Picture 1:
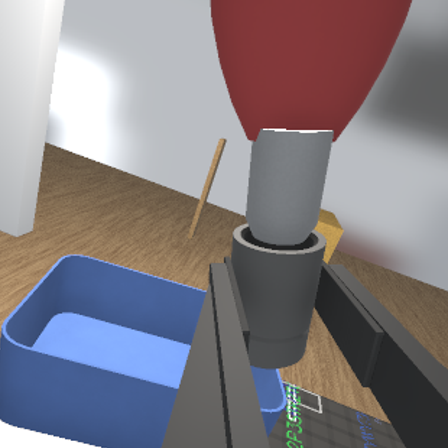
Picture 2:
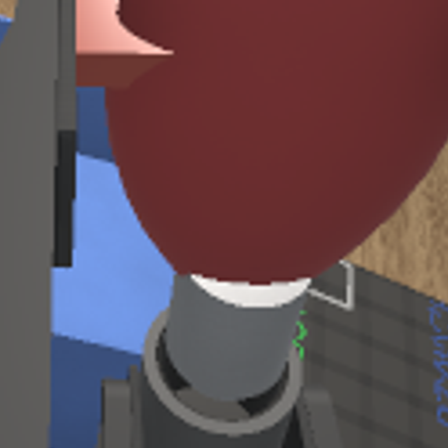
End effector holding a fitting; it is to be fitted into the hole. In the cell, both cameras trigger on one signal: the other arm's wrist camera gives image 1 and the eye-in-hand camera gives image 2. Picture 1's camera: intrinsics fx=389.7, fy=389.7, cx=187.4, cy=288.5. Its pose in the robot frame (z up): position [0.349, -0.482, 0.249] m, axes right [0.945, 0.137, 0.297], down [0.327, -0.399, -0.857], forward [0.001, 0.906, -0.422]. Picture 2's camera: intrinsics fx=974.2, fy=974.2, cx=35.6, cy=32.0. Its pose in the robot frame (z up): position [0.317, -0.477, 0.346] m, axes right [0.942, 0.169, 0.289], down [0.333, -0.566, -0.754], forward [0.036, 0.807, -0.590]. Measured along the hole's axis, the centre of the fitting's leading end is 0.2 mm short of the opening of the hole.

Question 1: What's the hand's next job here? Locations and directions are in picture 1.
It's lined up and straight, so push it straight in.
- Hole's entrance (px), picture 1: [278, 235]
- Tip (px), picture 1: [278, 235]
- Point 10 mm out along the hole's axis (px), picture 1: [283, 199]
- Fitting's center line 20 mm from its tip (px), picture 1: [288, 159]
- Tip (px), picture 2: [221, 359]
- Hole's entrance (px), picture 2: [221, 359]
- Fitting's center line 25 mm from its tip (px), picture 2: [244, 261]
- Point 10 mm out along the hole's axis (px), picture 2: [230, 323]
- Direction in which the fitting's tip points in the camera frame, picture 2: [-0.01, 0.77, 0.64]
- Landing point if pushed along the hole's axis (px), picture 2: [221, 359]
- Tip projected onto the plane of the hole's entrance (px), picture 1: [278, 235]
